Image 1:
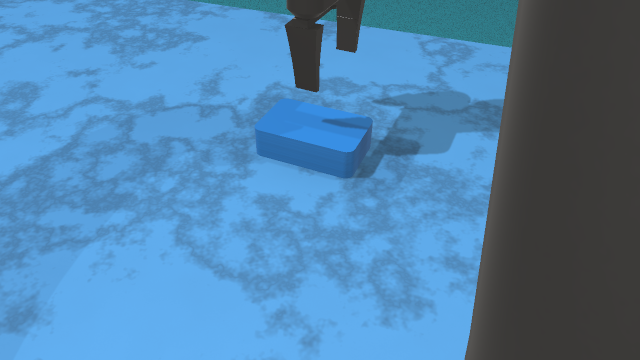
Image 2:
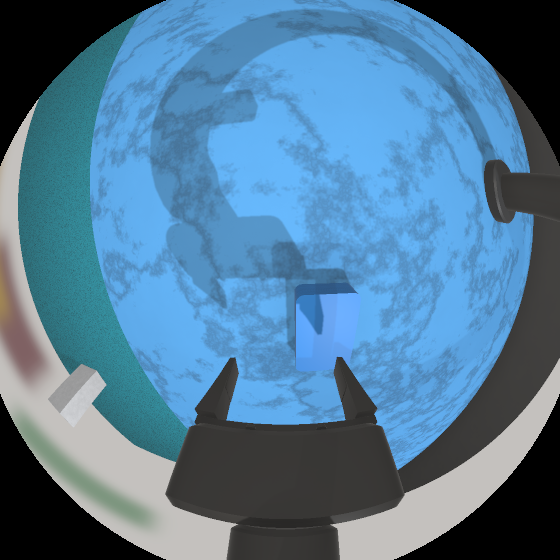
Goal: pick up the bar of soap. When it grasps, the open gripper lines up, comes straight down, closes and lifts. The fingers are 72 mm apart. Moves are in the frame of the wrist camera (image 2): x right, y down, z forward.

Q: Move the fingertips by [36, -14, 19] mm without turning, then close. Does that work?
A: No
